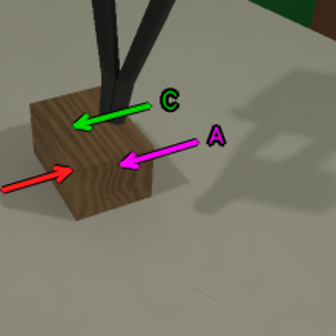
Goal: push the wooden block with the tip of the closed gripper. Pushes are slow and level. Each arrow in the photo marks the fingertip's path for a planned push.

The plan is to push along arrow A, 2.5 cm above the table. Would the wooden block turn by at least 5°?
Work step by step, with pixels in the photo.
The push goes from (195, 142) to (123, 164).
In the photo, it goes mostly left.
The center of mass is at (89, 149).
The push's line passes below the center of mass.
Pushing left, below the center of mass, turns it clockwise.
Answer: Yes.
